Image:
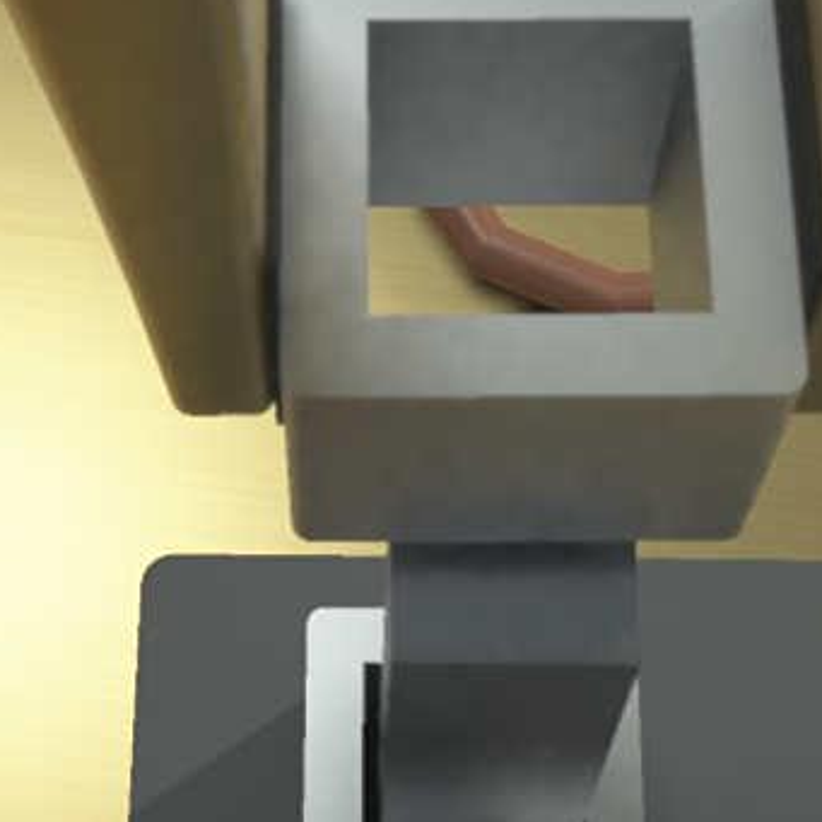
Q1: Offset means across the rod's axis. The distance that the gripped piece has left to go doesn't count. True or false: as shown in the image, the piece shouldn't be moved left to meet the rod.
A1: True
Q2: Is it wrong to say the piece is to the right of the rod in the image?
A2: Yes
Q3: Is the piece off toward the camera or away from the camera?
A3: away from the camera
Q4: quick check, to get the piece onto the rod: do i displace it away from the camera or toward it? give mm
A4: toward the camera, 10.4 mm
